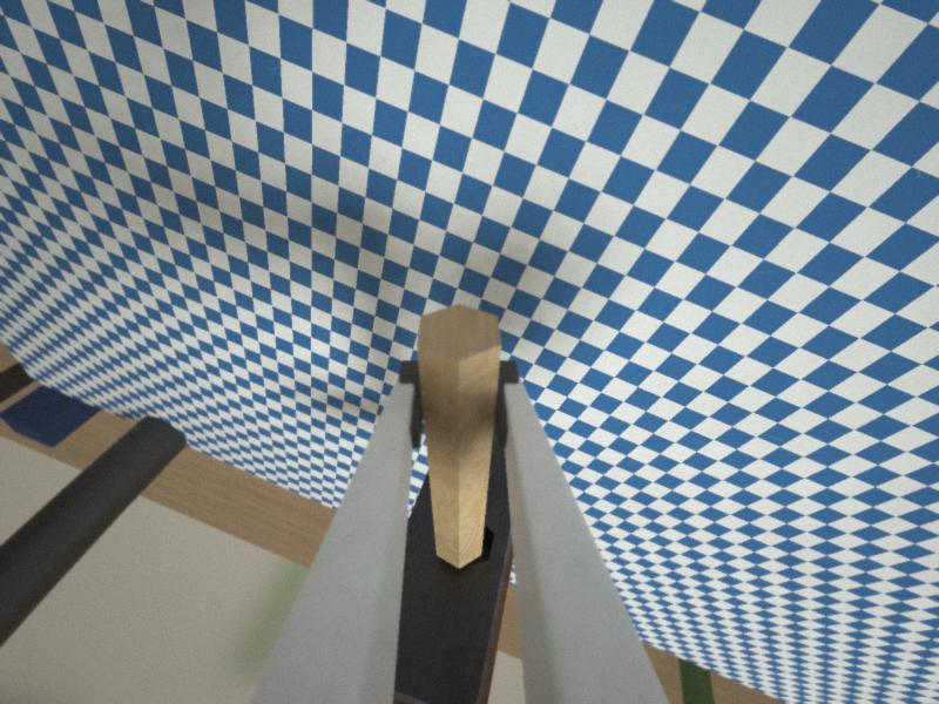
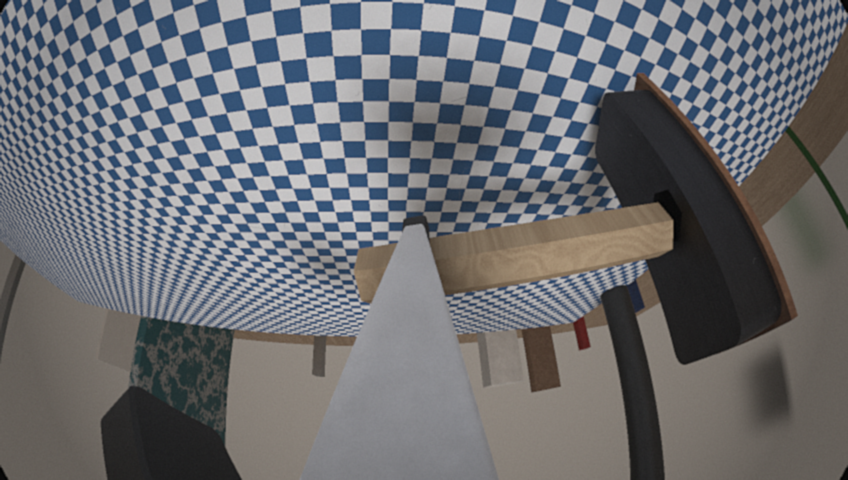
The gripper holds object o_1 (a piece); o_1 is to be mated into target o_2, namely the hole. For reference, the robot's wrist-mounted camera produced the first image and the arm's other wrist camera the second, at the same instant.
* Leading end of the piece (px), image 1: [459, 541]
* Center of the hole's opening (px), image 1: [469, 540]
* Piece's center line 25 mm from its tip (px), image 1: [459, 511]
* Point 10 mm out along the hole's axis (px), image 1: [468, 529]
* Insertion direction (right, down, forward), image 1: [0.07, 0.76, 0.65]
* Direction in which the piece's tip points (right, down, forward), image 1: [0.00, 0.75, 0.67]
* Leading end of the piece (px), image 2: [658, 230]
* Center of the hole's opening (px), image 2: [666, 216]
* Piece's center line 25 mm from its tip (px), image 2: [602, 240]
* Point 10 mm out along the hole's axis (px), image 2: [645, 221]
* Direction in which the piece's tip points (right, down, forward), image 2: [0.98, -0.15, -0.14]
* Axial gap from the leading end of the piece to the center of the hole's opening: 3.6 mm
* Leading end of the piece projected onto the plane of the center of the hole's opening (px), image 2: [665, 228]
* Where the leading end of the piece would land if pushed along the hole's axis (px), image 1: [459, 545]

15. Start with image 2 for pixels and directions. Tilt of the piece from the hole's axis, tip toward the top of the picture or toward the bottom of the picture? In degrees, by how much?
Down, 2.1 degrees

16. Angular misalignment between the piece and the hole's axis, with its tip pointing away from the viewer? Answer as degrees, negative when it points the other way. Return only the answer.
3.8

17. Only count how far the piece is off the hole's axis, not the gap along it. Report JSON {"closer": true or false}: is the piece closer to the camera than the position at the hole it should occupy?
{"closer": false}

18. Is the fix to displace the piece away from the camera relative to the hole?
No

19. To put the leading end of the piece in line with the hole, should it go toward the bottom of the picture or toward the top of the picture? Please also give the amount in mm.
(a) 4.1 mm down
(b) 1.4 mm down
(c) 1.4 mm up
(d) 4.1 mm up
d

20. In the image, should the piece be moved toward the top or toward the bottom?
Top

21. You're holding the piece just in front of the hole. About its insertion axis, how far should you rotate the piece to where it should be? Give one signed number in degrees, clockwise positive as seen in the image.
+16.2°

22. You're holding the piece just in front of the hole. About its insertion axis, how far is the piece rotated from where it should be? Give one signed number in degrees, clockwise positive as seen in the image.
-16.2°

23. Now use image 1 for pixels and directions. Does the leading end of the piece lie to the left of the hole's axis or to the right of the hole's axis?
Left
